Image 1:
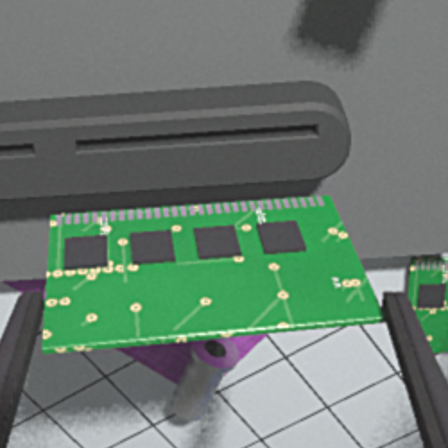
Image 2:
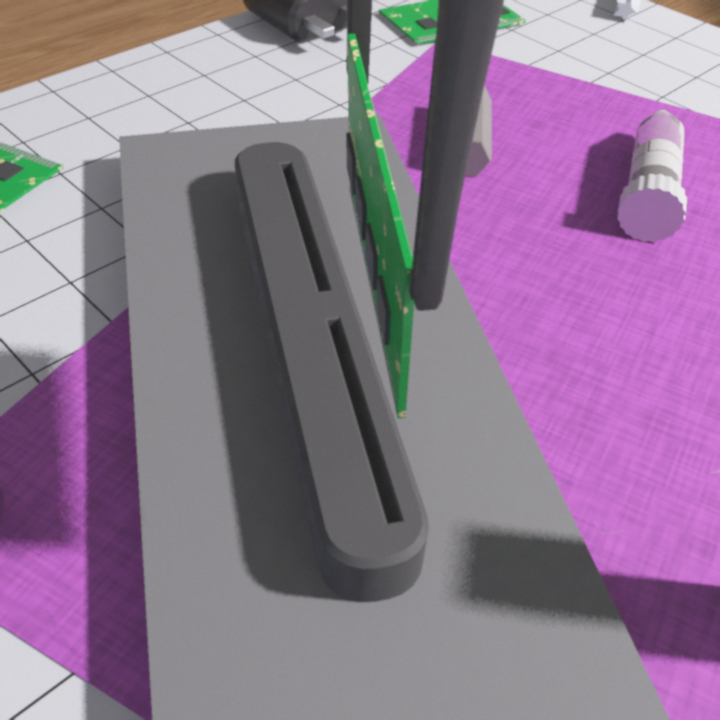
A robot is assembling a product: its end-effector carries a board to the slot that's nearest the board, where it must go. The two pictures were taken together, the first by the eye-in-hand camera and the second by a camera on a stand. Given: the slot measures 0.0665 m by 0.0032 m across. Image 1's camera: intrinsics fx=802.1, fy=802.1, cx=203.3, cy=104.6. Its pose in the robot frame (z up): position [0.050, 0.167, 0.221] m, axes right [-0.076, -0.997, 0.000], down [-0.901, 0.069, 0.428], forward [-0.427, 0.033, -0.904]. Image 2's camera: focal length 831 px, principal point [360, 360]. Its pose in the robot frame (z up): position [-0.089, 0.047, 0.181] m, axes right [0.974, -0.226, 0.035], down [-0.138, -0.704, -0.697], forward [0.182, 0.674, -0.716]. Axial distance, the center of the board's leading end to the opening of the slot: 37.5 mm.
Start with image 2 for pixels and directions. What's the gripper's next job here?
Swing the board's back end 8° away from the camera, pivoting on its leading end. Twist it 4° counterclockwise, as seen from its back end. Move the board 0.0017 m left and 0.0006 m towards the camera. Then slide it straight in.
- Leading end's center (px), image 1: [193, 207]
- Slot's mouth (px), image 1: [195, 139]
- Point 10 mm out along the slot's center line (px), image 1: [195, 156]
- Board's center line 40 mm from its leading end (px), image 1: [217, 332]
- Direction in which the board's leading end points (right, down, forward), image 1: [-0.13, -0.48, 0.87]
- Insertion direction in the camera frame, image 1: [0.00, -0.43, 0.90]
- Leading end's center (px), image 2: [374, 292]
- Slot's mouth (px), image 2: [360, 408]
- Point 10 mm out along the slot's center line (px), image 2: [361, 381]
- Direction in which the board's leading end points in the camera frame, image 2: [0.00, 0.60, 0.80]
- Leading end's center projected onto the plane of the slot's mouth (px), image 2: [367, 407]
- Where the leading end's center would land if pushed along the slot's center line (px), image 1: [194, 133]
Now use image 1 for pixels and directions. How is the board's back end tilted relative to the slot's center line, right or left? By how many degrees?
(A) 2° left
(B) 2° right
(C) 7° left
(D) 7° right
D
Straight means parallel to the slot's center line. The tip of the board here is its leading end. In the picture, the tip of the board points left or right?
left
